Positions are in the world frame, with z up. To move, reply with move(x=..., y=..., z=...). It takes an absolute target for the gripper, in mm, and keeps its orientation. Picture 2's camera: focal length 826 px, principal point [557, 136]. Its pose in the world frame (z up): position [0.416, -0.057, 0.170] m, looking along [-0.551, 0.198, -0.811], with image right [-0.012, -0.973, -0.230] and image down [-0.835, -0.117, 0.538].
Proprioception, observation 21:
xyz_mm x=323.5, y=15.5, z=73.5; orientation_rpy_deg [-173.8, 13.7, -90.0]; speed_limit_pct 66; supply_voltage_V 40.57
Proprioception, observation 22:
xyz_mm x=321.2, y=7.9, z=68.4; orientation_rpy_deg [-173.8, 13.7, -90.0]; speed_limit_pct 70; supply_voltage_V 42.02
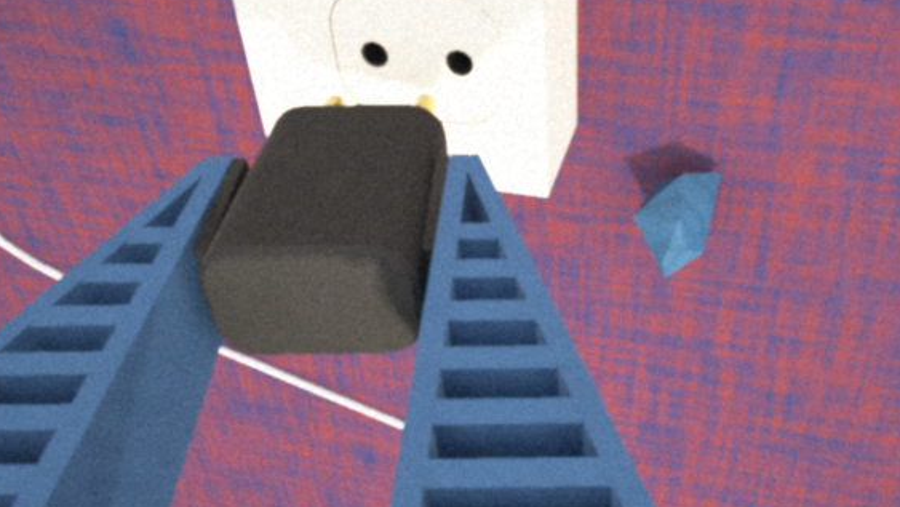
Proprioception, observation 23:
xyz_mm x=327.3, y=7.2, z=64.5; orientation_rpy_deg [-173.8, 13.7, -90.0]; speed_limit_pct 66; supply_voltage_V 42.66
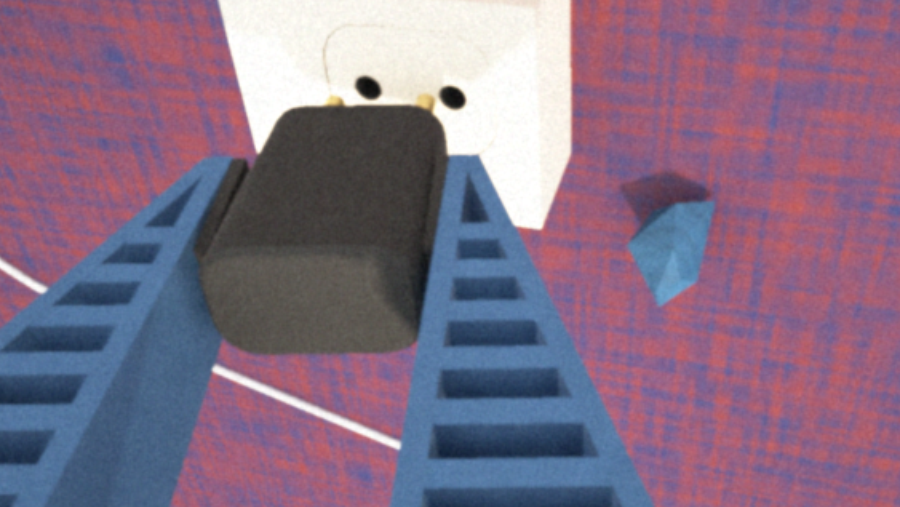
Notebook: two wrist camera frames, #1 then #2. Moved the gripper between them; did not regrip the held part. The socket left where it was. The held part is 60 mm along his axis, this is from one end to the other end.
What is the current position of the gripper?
x=327.3, y=7.2, z=64.5

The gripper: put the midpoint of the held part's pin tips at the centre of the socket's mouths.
move(x=328.5, y=1.7, z=61.7)

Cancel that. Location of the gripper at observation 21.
x=323.5, y=15.5, z=73.5
